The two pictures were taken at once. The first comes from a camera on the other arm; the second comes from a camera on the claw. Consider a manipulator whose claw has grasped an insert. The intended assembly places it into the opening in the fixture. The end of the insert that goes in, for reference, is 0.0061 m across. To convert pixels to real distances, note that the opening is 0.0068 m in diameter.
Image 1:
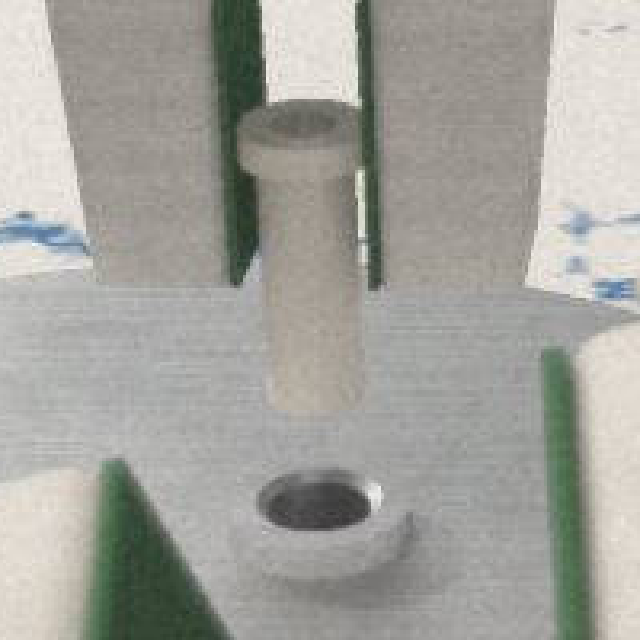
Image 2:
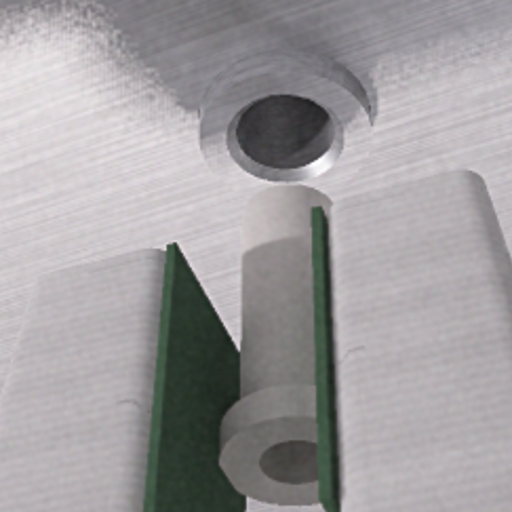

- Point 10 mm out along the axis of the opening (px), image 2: x=286, y=245
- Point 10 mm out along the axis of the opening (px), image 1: x=311, y=360
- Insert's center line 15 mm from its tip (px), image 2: x=295, y=411
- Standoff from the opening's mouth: 7.7 mm
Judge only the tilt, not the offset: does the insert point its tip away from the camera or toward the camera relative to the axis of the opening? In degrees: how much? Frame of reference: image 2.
0°
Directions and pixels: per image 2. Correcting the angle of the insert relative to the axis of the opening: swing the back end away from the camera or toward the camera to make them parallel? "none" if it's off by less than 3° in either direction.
none
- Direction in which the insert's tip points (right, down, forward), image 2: [-0.01, -0.66, 0.75]
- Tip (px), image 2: x=289, y=218
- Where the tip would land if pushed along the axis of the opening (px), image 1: x=322, y=499
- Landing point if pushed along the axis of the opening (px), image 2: x=288, y=138
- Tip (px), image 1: x=316, y=393
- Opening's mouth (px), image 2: x=285, y=139
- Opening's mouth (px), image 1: x=319, y=499
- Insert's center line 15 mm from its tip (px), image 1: x=306, y=175
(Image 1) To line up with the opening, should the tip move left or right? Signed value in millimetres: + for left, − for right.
0.2
